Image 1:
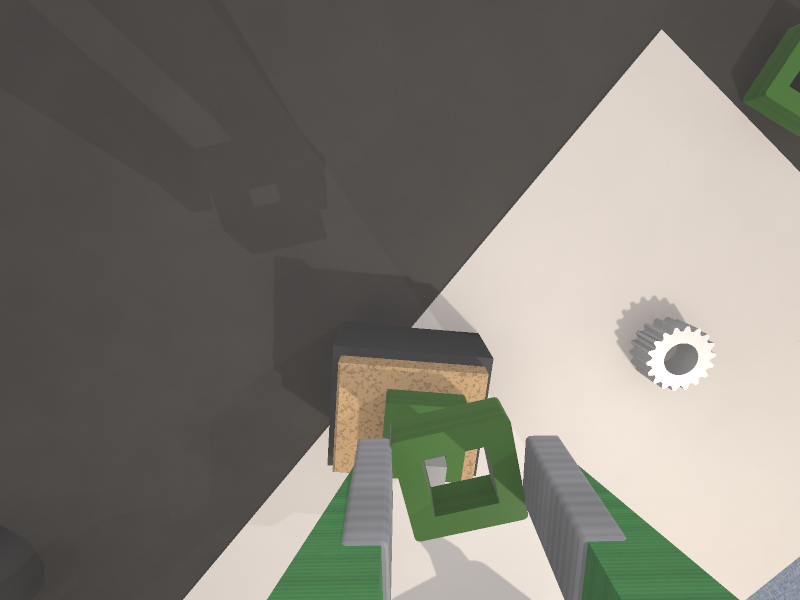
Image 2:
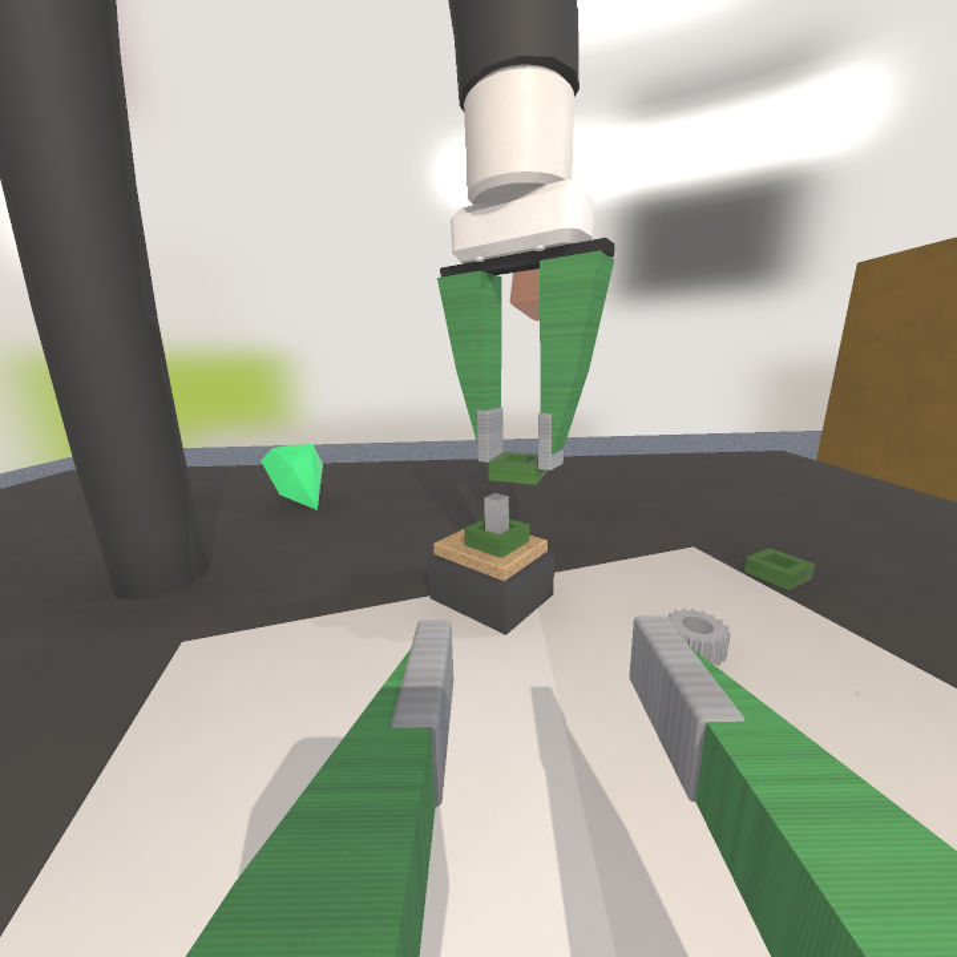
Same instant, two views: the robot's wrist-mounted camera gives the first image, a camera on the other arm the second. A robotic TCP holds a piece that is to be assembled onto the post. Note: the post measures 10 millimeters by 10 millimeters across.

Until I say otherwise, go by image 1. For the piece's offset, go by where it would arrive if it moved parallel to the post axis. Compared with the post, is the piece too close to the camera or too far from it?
Too close
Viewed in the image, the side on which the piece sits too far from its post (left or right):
Right
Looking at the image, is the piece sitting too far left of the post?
No
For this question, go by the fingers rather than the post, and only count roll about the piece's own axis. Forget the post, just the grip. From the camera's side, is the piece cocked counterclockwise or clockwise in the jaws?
counterclockwise
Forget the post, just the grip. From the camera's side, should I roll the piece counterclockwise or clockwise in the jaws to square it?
clockwise
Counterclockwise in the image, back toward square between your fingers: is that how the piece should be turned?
No
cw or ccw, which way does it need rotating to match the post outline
cw
